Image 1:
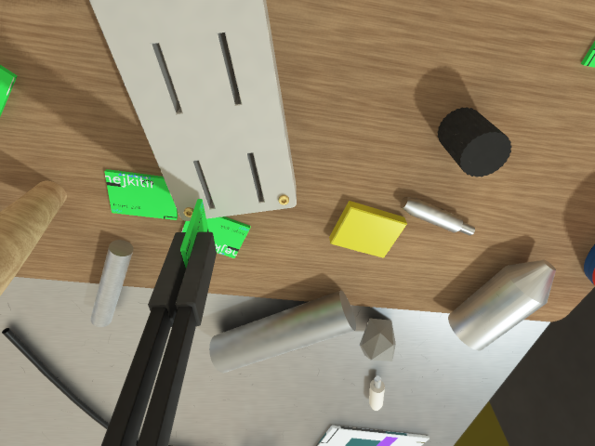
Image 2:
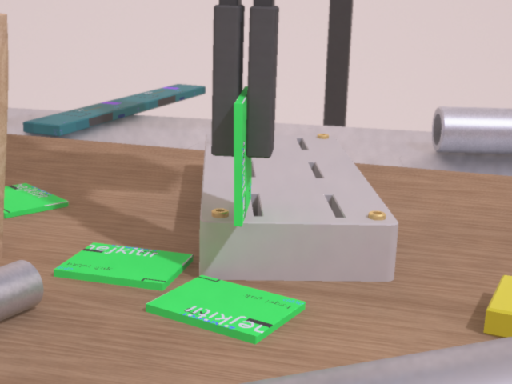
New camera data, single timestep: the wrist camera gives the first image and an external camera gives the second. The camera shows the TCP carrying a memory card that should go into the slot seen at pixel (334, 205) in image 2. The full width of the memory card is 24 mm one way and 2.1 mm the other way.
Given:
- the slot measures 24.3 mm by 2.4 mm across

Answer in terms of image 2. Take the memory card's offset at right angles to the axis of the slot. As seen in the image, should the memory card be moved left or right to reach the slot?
Right
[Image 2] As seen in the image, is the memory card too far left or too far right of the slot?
Too far left
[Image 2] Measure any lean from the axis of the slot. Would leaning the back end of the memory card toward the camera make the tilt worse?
Yes
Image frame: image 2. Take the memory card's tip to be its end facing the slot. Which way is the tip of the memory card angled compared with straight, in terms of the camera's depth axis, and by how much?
Away from the camera, 2°
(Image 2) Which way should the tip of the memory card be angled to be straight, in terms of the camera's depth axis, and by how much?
Toward the camera, 2°
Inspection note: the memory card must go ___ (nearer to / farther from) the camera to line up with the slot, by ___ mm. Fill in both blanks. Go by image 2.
Farther from, 19.0 mm
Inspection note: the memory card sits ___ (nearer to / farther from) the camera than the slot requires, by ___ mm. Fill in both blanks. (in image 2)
Nearer to, 19.0 mm
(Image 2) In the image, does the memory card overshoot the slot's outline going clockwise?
Yes.
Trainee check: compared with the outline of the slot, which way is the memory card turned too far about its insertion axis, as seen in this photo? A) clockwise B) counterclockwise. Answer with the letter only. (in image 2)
A
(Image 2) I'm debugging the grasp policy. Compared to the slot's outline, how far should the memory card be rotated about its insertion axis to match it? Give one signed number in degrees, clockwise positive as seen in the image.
-8°
